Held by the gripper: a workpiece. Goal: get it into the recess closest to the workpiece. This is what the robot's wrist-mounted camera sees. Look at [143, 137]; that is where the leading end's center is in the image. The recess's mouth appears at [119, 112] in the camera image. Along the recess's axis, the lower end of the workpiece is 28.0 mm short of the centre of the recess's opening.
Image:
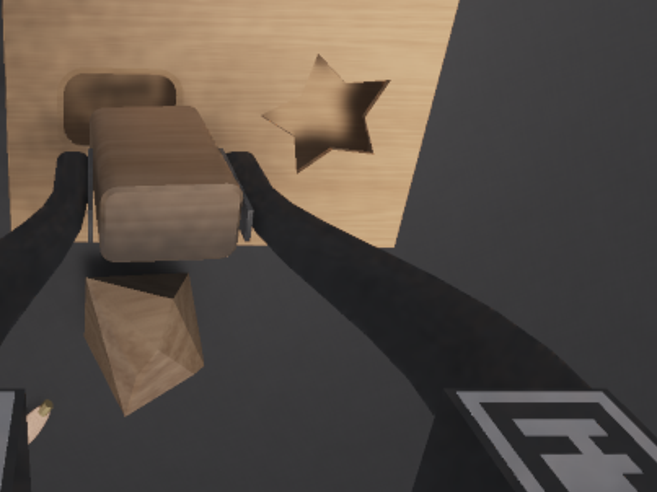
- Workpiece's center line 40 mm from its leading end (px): [170, 224]

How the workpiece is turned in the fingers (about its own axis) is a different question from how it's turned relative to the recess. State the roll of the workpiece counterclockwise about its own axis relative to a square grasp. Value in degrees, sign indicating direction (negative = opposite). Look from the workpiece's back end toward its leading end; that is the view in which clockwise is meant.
0
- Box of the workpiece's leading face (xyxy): [92, 107, 196, 166]

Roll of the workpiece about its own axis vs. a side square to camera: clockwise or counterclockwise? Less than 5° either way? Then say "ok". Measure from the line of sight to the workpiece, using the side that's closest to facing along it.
Clockwise

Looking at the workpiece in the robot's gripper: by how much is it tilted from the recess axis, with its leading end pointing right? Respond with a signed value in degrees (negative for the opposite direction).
-3

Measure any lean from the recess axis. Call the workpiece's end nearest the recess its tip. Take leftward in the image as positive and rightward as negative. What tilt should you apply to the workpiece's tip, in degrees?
-3°

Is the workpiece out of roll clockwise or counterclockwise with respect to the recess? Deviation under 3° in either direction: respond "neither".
neither
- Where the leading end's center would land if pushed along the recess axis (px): [136, 101]

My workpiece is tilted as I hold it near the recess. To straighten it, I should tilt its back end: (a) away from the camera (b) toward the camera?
b

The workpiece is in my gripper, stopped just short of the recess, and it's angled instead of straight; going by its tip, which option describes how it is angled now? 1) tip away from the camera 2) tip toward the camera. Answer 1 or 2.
2

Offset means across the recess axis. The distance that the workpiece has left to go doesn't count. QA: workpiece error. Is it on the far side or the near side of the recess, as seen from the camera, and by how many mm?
Near side, 2.7 mm
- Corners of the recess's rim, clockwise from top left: [63, 73], [178, 76], [172, 149], [63, 147]
